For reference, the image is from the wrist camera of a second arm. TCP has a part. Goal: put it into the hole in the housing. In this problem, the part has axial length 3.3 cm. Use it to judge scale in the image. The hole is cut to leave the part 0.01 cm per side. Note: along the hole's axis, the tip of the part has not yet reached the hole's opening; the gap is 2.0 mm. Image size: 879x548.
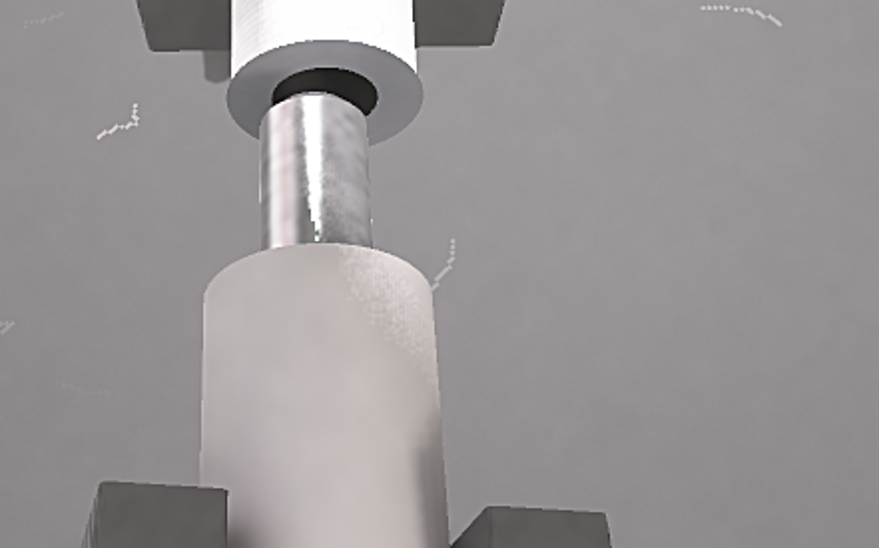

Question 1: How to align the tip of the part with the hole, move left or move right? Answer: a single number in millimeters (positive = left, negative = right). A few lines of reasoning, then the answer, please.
Tip at x=313, y=113, hole at x=324, y=98
Gap along the axis ≈ 2.0 mm
Pushed straight in, it lands at x=312, y=81
Its miss has a component of 12.1 px left
Scale that way ≈ 18.84 px/mm
Offset = 12.1 / 18.84 = 0.6 mm
=> -0.6

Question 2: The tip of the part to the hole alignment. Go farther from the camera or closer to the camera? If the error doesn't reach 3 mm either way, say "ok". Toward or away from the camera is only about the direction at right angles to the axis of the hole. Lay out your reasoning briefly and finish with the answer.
Tip at x=313, y=113, hole at x=324, y=98
Gap along the axis ≈ 2.0 mm
Pushed straight in, it lands at x=312, y=81
Its miss has a component of 16.8 px closer to the camera
Scale that way ≈ 10.94 px/mm
Offset = 16.8 / 10.94 = 1.5 mm
=> ok

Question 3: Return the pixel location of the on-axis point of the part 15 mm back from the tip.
x=320, y=378

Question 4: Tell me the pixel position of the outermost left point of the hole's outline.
x=271, y=99

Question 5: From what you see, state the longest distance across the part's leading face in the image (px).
73

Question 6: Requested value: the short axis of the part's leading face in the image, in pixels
42

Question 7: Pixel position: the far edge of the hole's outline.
x=325, y=128

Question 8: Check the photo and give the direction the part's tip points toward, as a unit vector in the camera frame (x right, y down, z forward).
[-0.01, -0.77, 0.64]

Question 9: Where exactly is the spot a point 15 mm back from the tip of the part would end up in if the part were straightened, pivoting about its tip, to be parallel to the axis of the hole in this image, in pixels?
x=320, y=378
